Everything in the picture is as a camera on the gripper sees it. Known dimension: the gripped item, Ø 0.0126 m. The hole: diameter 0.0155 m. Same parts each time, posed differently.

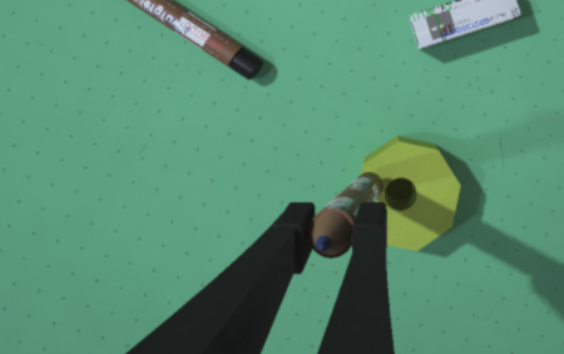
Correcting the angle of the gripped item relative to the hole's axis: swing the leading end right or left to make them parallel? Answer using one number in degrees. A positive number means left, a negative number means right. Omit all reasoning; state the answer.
3.8
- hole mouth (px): [400, 194]
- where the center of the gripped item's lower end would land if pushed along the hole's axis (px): [369, 180]
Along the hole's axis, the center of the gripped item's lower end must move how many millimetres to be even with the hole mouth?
Unclear when looking along the axis: about 0 to 16 mm. A look from the side would help.

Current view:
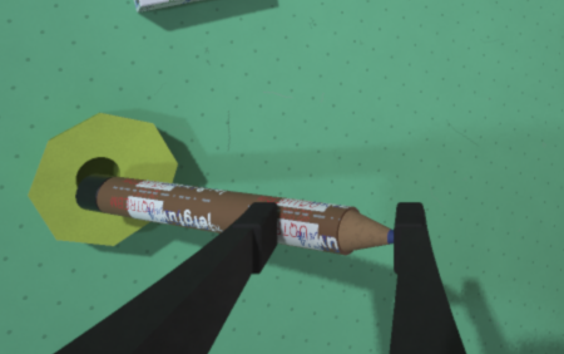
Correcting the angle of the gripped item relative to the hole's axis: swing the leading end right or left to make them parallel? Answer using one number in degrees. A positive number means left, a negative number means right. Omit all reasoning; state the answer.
-32.3
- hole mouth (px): [98, 177]
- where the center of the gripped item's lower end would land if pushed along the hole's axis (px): [89, 185]
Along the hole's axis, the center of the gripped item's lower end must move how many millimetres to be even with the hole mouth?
Unclear when looking along the axis: about 0 to 24 mm. A look from the side would help.

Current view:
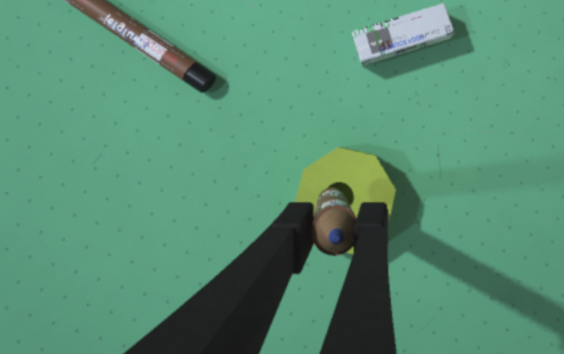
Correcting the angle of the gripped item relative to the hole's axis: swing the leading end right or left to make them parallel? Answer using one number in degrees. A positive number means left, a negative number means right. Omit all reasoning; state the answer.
-4.8
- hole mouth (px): [338, 197]
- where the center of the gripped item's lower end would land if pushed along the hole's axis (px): [335, 195]
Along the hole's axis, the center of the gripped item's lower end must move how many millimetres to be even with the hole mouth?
Unclear when looking along the axis: about 4 to 36 mm. A look from the side would help.

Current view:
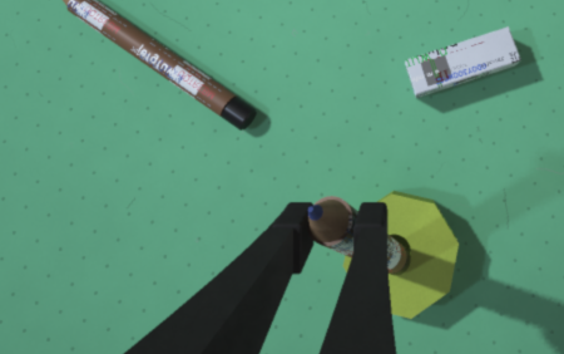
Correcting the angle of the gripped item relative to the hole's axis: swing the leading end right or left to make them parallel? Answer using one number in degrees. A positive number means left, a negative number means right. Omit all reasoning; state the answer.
7.3
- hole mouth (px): [393, 252]
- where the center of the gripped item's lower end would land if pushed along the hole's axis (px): [396, 258]
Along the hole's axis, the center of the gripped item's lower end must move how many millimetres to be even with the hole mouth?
Unclear when looking along the axis: about 0 to 7 mm. A look from the side would help.

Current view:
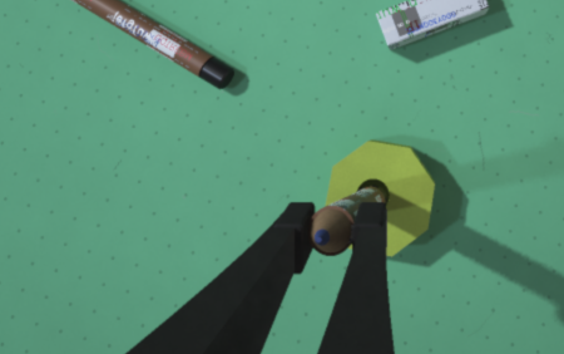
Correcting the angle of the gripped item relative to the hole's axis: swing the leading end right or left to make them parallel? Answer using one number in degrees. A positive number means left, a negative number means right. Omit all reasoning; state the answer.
1.2
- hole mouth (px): [372, 196]
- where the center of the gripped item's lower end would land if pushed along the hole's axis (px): [374, 198]
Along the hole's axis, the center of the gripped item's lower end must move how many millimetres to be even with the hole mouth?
Unclear when looking along the axis: about 0 to 7 mm. A look from the side would help.

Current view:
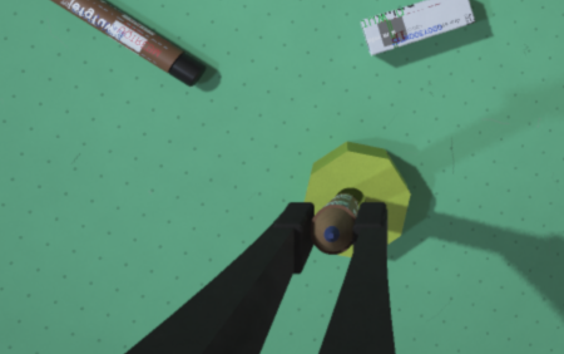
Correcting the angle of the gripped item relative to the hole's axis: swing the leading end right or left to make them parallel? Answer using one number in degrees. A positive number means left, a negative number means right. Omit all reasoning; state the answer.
1.3
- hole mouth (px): [349, 203]
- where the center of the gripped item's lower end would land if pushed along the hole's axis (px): [344, 200]
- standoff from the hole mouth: 9.9 mm

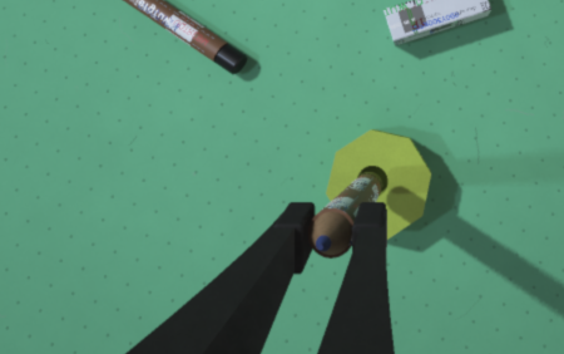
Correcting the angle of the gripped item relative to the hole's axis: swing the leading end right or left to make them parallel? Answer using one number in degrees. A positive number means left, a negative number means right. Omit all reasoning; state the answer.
0.0
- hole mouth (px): [372, 181]
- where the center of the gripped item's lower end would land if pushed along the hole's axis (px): [372, 181]
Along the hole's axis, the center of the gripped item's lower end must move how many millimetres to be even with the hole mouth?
Unclear when looking along the axis: about 0 to 22 mm. A look from the side would help.
